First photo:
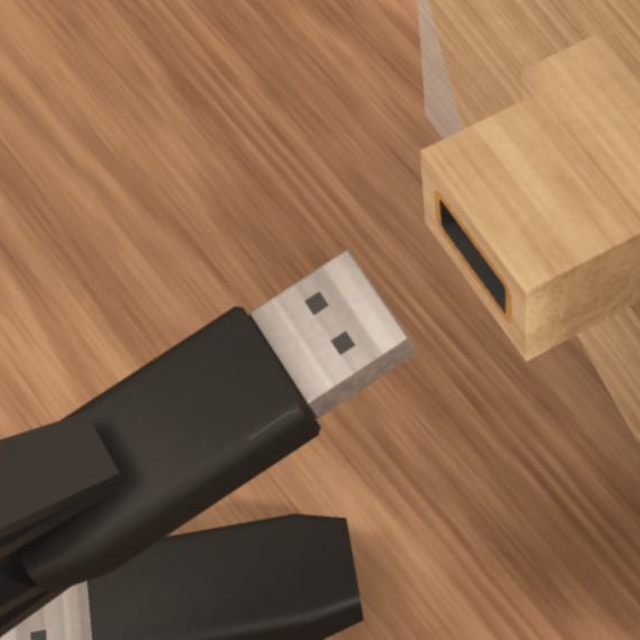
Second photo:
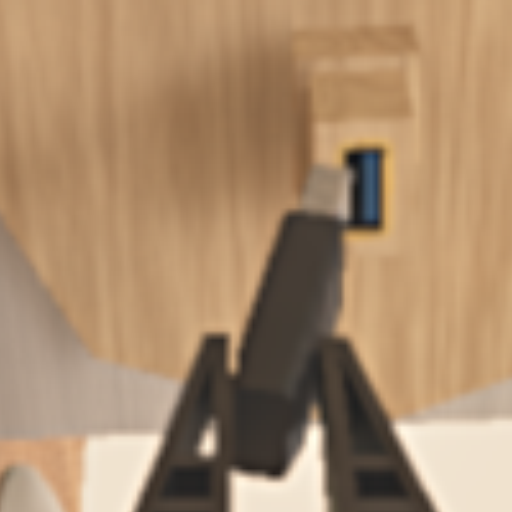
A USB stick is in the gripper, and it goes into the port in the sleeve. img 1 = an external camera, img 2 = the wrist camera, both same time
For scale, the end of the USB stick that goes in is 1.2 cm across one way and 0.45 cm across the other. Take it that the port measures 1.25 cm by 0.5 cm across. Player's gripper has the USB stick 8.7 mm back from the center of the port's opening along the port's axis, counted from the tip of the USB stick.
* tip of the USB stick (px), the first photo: [383, 300]
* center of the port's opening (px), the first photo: [472, 256]
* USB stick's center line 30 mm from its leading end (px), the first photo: [127, 468]
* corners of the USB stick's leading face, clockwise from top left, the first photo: [347, 247], [409, 336], [418, 354], [357, 266]
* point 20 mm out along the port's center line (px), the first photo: [293, 347]
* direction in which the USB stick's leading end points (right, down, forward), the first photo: [0.83, -0.54, 0.10]
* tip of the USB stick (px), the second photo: [329, 207]
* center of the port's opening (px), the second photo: [364, 190]
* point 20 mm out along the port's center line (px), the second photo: [377, 280]
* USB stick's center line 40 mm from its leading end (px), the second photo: [265, 417]
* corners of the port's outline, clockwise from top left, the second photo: [344, 147], [385, 145], [384, 231], [344, 233]
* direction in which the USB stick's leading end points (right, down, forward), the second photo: [0.21, -0.59, 0.78]
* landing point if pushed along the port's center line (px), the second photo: [325, 170]
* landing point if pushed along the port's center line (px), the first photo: [458, 262]

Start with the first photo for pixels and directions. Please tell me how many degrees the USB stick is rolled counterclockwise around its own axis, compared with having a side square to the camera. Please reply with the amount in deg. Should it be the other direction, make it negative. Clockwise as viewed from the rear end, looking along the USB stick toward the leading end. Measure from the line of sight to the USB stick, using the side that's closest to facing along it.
+27

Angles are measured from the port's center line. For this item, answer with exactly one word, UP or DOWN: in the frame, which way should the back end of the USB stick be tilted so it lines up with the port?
UP

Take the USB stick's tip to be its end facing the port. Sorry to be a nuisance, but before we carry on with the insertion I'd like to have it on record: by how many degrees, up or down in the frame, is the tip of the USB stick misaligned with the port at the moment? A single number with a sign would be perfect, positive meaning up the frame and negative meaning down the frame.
+6°

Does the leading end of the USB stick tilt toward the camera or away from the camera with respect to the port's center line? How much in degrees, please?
toward, 11°

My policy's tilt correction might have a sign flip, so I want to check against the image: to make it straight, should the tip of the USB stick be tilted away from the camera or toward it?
The tip should be tilted away from the camera.

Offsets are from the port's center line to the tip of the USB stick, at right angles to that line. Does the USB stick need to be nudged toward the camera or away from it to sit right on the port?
Toward it

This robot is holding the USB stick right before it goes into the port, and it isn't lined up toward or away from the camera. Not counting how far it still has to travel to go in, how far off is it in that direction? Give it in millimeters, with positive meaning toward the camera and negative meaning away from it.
-5.8 mm

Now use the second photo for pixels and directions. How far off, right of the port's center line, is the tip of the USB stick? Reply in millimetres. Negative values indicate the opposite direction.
-4.6

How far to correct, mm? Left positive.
-4.6 mm
